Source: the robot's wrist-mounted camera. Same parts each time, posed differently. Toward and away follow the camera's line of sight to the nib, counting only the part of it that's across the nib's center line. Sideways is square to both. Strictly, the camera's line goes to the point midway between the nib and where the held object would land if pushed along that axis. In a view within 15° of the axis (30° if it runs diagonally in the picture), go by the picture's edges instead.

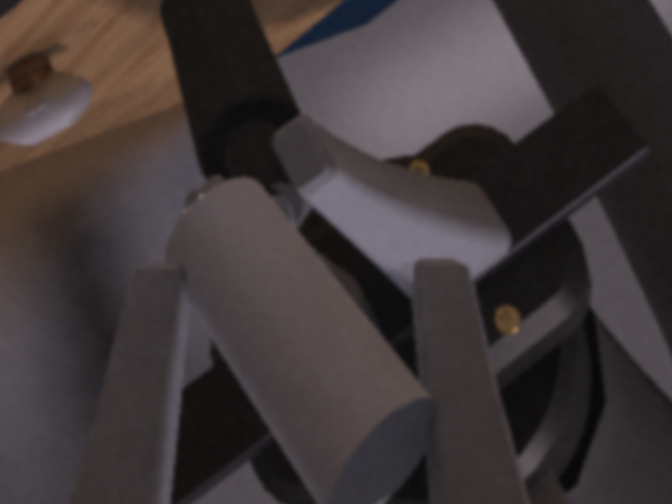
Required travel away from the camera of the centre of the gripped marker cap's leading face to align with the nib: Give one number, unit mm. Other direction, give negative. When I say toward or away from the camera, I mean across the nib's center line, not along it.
10

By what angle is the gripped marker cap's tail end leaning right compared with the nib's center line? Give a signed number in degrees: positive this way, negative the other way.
18

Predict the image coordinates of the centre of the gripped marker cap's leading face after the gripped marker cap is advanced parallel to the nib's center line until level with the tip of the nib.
(211, 211)

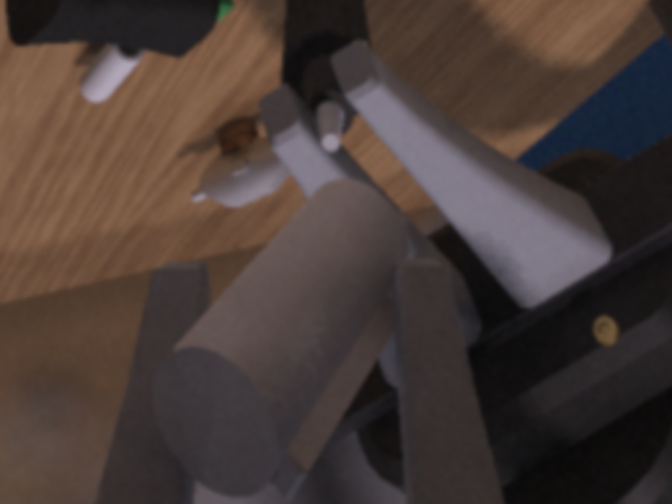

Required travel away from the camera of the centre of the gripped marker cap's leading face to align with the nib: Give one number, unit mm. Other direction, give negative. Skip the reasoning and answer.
2

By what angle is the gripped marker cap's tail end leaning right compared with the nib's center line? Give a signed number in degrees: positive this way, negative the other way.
-28

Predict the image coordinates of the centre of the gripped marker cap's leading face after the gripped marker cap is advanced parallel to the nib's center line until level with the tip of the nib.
(348, 125)

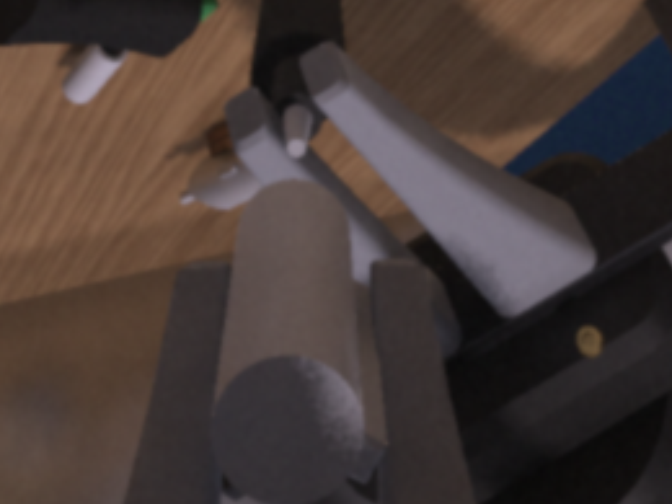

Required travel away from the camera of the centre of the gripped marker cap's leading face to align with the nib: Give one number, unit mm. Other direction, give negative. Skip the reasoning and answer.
0

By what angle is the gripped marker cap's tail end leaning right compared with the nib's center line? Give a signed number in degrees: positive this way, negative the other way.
0

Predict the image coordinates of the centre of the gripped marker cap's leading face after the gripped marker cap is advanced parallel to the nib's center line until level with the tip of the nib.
(296, 148)

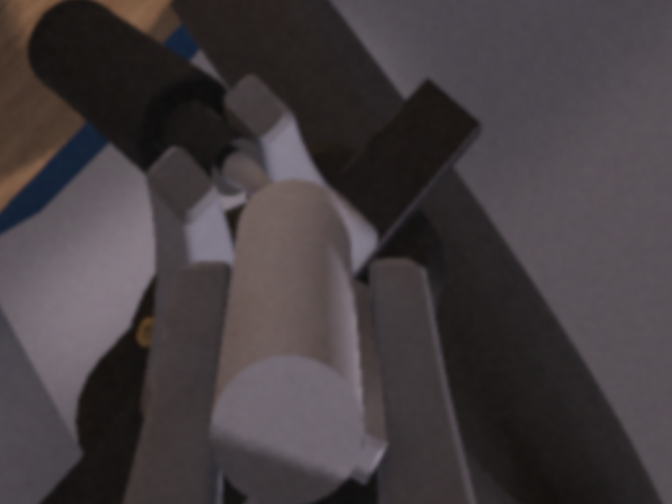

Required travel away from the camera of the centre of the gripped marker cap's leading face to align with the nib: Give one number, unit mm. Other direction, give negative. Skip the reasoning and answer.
3

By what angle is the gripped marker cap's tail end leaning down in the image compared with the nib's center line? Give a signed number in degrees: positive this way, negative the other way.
24

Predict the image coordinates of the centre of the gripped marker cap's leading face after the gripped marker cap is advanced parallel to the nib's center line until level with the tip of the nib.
(251, 199)

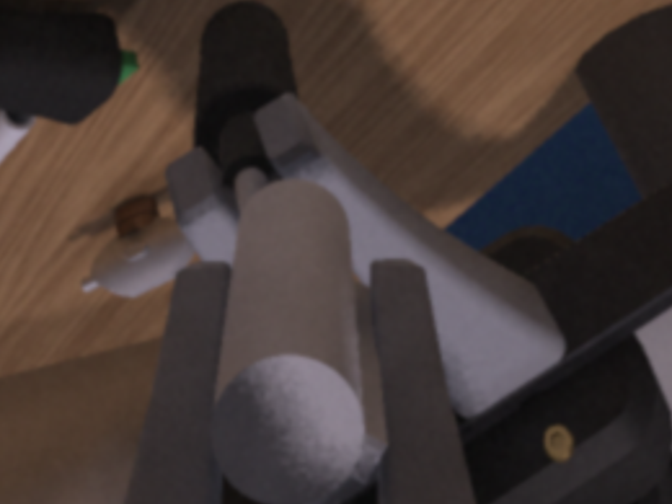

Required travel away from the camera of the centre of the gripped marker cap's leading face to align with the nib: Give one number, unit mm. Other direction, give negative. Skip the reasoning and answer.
-1

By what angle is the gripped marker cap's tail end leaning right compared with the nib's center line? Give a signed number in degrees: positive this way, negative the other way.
-5

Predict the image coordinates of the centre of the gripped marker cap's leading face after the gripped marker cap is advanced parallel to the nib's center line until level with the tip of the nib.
(292, 225)

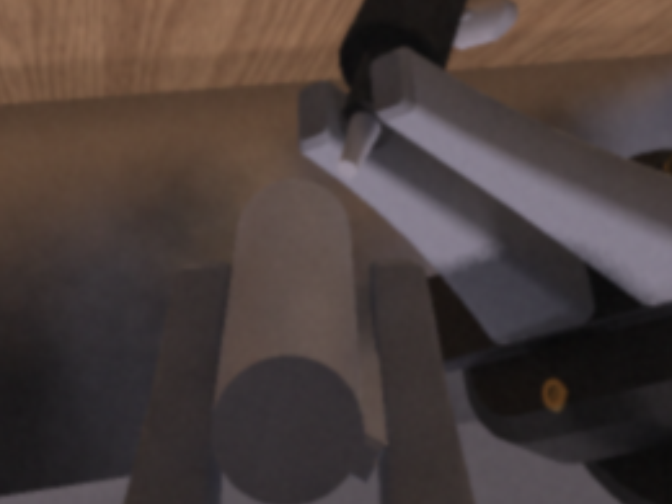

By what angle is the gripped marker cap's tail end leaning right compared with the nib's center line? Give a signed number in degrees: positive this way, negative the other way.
12

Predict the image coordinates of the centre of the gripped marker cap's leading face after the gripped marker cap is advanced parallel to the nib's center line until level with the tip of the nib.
(326, 160)

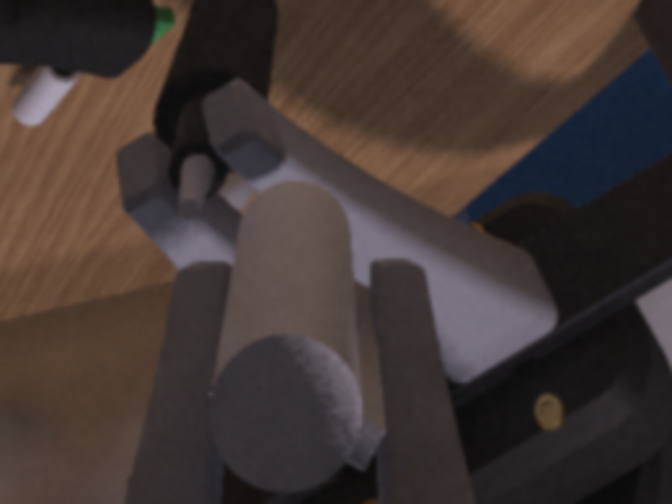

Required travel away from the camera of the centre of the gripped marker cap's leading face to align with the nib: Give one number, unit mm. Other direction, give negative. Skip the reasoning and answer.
-1

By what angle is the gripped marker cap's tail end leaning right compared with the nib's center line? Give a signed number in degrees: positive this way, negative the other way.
-1

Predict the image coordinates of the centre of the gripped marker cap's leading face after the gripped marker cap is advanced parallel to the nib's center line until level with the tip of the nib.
(295, 231)

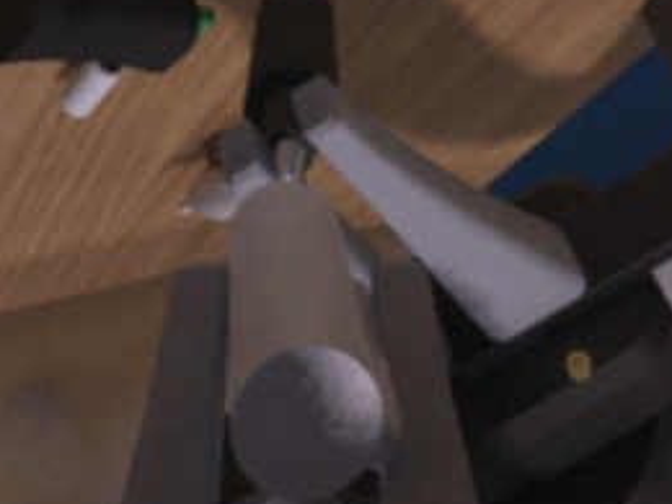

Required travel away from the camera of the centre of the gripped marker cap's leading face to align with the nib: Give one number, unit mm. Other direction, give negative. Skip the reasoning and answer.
6

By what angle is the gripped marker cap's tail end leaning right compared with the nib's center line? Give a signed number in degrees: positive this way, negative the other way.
5

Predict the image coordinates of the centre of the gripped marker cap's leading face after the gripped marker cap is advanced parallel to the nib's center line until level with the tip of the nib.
(288, 141)
